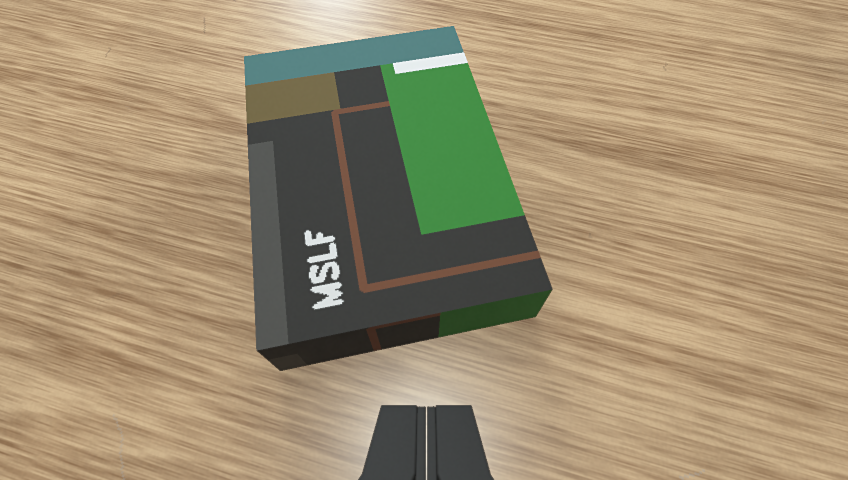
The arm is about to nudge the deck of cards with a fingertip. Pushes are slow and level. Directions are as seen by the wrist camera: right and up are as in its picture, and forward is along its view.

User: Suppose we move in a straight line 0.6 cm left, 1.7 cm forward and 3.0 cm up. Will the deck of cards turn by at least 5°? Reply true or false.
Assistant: false
